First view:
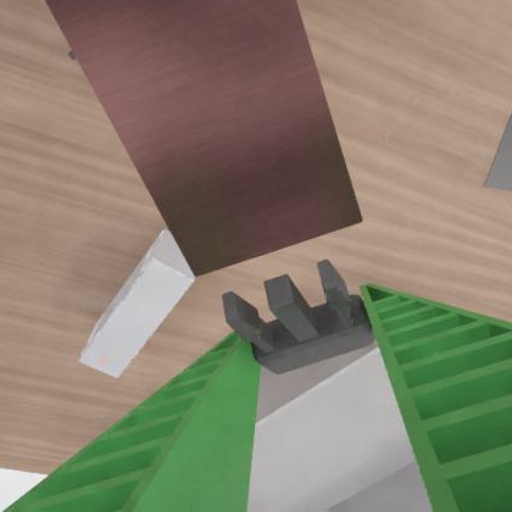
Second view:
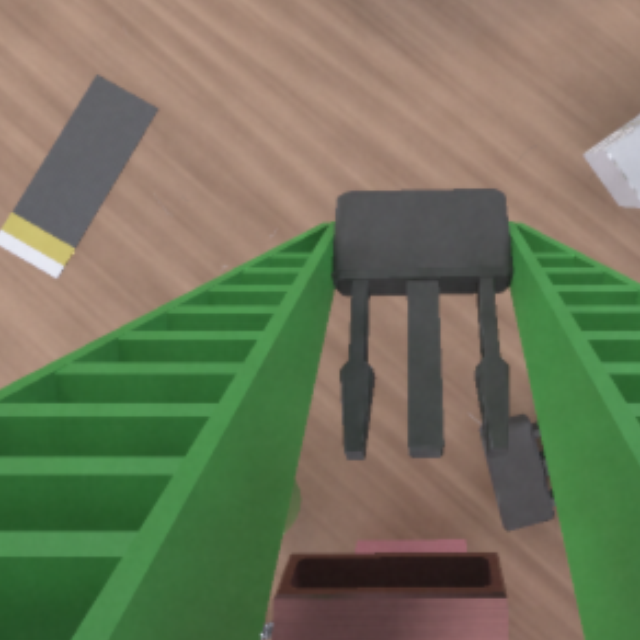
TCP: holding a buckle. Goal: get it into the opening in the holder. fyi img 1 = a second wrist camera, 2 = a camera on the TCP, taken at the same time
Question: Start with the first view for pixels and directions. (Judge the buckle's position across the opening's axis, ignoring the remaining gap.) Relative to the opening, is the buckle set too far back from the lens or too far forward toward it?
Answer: Too far back from the lens, 4.1 mm.

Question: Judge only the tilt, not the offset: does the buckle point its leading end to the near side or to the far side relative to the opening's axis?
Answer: Near side

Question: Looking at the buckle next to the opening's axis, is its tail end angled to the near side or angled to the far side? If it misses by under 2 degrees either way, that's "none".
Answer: Far side
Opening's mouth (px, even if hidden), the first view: (277, 236)
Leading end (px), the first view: (277, 290)
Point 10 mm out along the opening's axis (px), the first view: (297, 283)
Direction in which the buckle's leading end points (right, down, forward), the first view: [-0.23, -0.49, -0.84]
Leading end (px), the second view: (426, 454)
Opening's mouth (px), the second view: (392, 571)
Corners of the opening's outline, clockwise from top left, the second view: (298, 557), (488, 556), (493, 586), (288, 588)
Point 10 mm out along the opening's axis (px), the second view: (391, 484)
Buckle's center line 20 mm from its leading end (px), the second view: (423, 304)
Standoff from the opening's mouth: 12.3 mm
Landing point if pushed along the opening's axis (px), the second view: (427, 557)
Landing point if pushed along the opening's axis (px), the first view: (252, 234)

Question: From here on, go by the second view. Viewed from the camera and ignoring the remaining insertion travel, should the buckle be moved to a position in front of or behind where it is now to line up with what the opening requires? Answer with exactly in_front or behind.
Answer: in_front

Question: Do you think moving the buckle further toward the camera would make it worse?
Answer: No

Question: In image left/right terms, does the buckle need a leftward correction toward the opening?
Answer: Yes

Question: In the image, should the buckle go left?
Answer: Yes
